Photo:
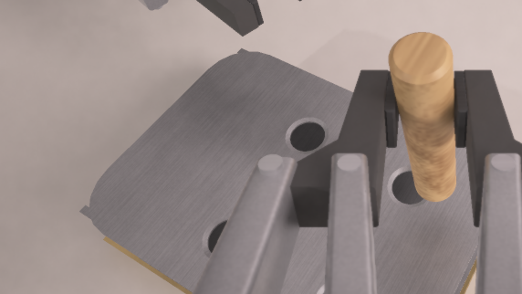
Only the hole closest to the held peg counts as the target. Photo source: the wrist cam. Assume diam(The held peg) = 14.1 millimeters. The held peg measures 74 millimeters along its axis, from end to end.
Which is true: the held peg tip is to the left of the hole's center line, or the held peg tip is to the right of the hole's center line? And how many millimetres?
9.2 mm right

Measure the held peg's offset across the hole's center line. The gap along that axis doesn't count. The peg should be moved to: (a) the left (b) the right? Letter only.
a

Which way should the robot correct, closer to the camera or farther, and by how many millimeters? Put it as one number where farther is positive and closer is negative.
+9.9 mm

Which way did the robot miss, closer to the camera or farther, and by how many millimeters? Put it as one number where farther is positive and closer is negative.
-9.9 mm

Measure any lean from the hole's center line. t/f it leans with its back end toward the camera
true

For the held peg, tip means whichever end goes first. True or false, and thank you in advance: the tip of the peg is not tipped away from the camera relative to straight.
False

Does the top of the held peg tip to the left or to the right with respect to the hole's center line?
left

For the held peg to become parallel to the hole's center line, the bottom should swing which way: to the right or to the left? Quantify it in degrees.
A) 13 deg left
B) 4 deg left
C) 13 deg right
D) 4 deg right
B
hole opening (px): [410, 186]
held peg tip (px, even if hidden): [435, 183]
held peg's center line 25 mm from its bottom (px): [431, 151]
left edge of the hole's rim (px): [391, 186]
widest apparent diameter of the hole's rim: 37 px
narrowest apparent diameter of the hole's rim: 34 px
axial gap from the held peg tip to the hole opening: 22.5 mm
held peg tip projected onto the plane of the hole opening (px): [434, 209]
